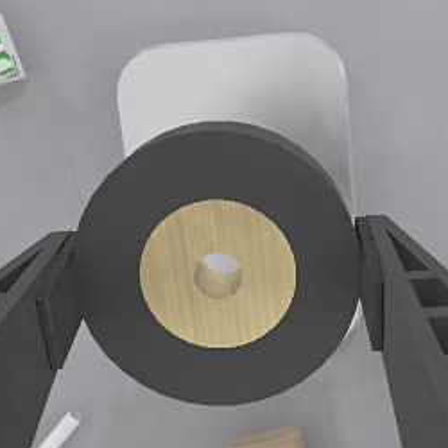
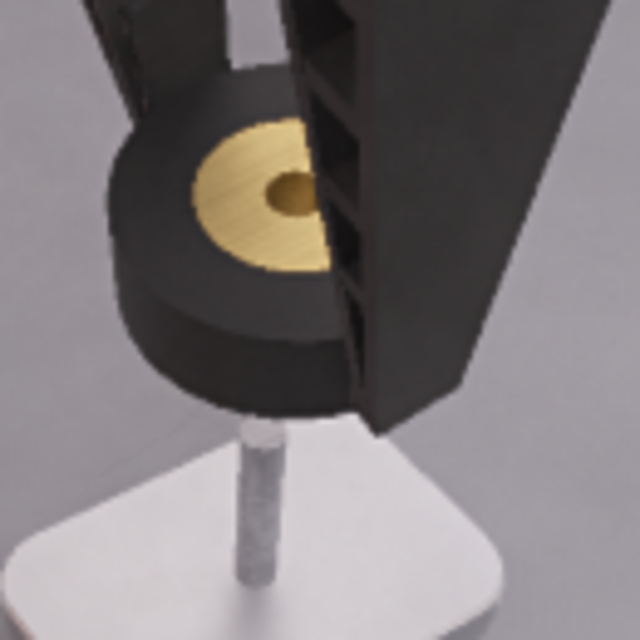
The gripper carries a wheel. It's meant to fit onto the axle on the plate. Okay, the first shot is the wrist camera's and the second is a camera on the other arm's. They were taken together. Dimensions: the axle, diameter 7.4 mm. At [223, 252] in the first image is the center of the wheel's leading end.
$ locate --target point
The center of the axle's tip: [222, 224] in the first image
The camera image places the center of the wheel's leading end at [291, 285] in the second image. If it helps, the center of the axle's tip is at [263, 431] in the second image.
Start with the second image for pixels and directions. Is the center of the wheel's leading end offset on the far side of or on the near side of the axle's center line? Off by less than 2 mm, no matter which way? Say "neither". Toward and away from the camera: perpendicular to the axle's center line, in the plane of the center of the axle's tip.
Near side
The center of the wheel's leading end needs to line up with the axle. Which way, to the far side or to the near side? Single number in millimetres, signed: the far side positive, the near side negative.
4
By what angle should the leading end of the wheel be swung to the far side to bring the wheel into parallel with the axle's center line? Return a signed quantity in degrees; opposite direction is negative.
-7
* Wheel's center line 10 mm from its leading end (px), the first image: [220, 269]
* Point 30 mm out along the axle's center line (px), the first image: [195, 254]
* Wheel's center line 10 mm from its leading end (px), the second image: [294, 220]
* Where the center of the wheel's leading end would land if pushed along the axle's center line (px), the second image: [279, 451]
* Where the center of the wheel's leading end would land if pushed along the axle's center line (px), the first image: [244, 224]
